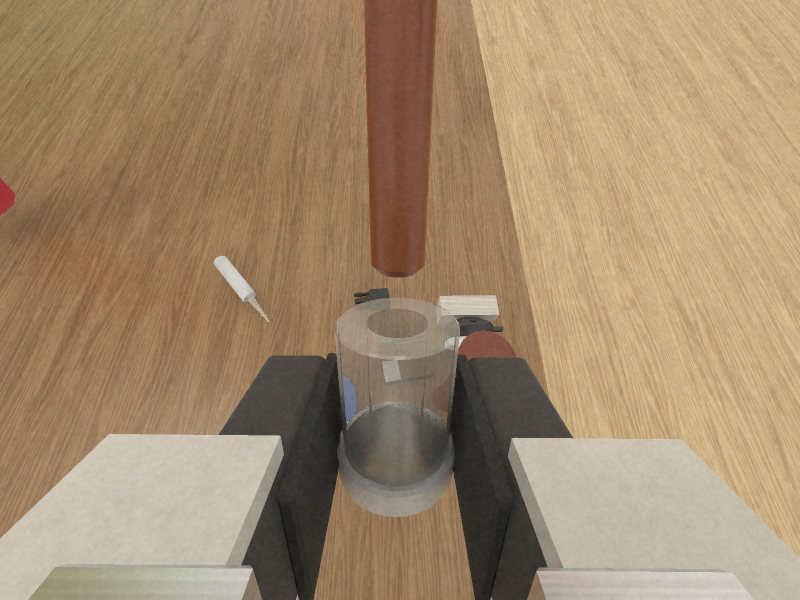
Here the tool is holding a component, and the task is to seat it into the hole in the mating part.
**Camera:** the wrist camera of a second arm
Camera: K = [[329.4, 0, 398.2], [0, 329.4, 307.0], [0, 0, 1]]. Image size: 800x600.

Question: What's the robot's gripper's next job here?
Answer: It's lined up and straight, so guide it straight in.
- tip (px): (397, 271)
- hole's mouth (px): (397, 322)
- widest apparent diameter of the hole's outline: 62 px
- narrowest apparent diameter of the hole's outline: 29 px
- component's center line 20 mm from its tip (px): (399, 126)
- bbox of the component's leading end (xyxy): [379, 265, 416, 277]
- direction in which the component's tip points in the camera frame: [-0.01, 0.90, 0.43]
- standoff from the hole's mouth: 9.1 mm
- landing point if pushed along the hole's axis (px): (397, 322)
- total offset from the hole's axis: 0.0 mm
